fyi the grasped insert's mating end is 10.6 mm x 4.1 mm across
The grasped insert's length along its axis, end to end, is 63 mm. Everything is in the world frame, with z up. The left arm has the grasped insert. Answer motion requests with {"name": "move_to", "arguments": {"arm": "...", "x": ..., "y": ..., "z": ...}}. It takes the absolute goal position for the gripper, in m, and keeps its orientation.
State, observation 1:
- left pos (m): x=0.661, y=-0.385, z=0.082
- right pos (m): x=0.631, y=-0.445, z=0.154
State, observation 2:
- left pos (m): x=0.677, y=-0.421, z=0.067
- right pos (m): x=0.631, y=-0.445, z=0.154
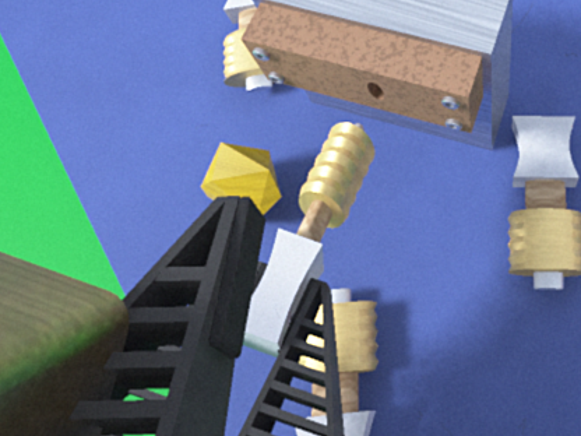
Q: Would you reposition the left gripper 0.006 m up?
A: {"name": "move_to", "arguments": {"arm": "left", "x": 0.677, "y": -0.421, "z": 0.073}}
